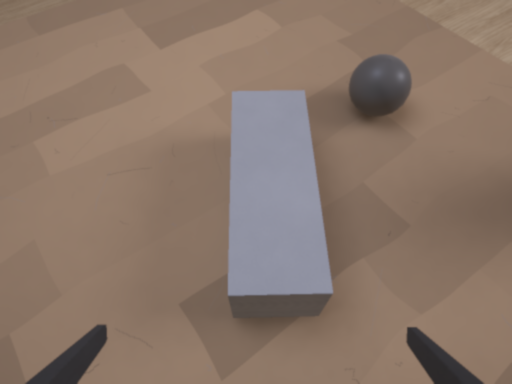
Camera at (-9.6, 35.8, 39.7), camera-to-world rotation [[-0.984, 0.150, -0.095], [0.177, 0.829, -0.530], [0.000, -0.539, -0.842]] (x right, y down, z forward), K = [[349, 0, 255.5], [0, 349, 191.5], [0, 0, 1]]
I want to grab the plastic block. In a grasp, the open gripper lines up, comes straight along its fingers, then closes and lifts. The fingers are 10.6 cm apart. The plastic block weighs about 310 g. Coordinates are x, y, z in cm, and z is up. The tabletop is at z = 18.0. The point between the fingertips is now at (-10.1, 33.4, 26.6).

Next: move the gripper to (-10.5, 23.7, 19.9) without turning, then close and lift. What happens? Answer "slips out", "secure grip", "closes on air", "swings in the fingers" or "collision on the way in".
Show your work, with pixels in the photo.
Open fingertips: (156, 199) and (316, 200)
Their height above the table: 1.9 cm
Way in: clear.
The fingers overlap it by 3.9 cm from their tips.
Width at the pads: 5.1 cm
Once gripped, the pads press on it head-on.
Weight: about 310 g
Center of mass: (271, 194)
The pads can hold that.
Answer: secure grip

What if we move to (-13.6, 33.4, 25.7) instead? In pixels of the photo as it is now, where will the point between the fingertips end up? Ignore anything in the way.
(347, 320)

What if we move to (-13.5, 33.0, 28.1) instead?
(357, 291)

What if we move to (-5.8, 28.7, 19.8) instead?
(169, 286)

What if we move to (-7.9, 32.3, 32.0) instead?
(155, 256)

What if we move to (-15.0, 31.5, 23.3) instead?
(351, 286)

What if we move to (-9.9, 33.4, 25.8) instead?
(250, 338)

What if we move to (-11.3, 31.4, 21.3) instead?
(272, 309)

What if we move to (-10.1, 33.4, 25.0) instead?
(256, 341)
